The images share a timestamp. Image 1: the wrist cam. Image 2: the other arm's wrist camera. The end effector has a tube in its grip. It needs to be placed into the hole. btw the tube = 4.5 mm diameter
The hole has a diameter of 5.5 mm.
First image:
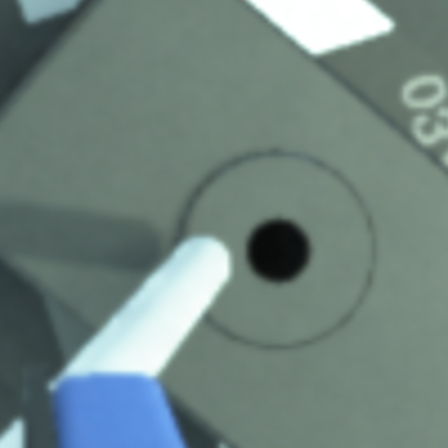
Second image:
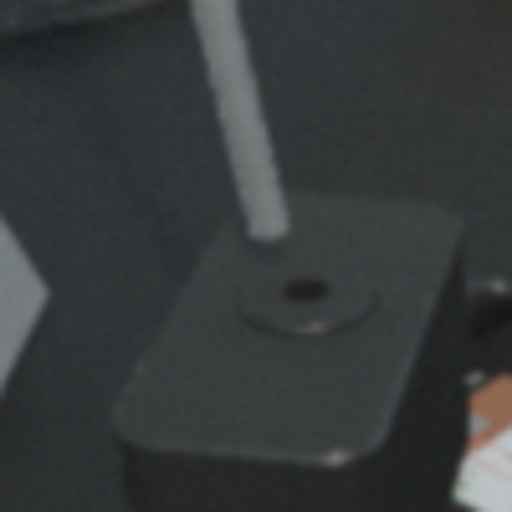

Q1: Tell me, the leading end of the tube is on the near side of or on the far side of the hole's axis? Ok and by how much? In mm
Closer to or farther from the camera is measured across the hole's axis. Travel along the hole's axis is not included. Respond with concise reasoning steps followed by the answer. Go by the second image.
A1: Tip at (270, 231), hole at (306, 290)
Gap along the axis ≈ 4.8 mm
Pushed straight in, it lands at (274, 266)
Its miss has a component of 26.3 px to the far side
Scale that way ≈ 4.4 px/mm
Offset = 26.3 / 4.4 = 6.0 mm
Final answer: Far side, 6.0 mm
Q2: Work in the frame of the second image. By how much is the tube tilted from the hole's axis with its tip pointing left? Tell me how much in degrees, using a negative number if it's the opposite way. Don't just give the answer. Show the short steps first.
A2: Tip at (270, 231)
20 mm back along its center line: (228, 64)
If it were straight, that would be at (252, 72)
The difference has a component of 22.7 px left
At about 9.06 px/mm, that's 22.7 / 9.06 = 2.5 mm
Its back end leans asin(2.5 / 20) = 7° that way, so its tip points right
Final answer: -7
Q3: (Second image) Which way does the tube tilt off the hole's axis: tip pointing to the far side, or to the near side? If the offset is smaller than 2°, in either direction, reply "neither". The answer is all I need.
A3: Near side
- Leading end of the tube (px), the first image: (202, 264)
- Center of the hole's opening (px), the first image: (277, 250)
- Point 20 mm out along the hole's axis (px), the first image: (309, 266)
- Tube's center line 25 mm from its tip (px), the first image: (168, 304)
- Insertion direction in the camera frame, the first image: [0.00, 0.01, 1.00]
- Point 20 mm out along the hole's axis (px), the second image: (289, 134)
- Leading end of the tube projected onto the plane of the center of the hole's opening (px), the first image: (196, 260)
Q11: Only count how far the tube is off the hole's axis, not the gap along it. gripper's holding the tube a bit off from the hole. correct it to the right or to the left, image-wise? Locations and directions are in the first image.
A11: to the right
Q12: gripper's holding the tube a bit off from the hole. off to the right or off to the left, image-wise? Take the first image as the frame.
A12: to the left
